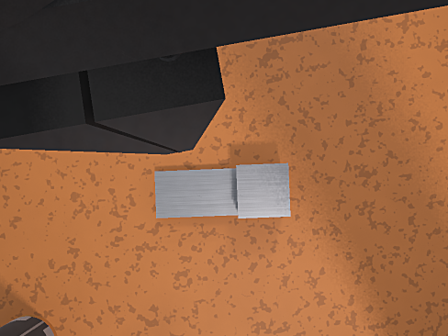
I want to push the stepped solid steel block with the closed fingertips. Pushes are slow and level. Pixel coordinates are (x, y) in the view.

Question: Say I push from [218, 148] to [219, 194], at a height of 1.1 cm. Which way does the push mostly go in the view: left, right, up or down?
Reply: down

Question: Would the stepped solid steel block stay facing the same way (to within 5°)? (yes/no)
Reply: no
